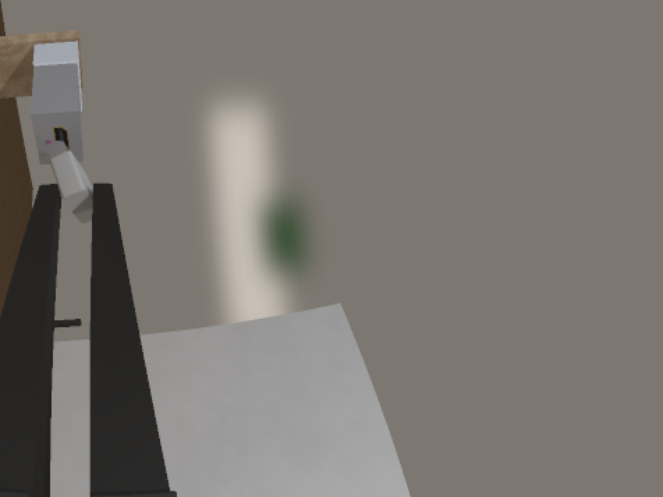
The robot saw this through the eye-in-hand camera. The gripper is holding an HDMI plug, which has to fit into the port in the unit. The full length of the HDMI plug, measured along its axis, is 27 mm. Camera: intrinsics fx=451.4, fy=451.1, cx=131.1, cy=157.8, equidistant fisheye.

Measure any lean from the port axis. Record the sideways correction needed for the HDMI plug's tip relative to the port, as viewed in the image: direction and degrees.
Right, 14°
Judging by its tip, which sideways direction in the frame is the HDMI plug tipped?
Left
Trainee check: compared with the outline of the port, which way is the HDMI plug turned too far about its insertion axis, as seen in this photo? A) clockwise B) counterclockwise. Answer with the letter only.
B
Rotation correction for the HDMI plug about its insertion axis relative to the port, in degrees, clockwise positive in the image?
+17
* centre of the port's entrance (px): [61, 140]
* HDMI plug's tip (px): [62, 151]
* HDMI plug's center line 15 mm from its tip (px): [73, 180]
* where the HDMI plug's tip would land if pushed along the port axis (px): [62, 142]
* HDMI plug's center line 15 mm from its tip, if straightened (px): [63, 182]
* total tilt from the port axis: 14°
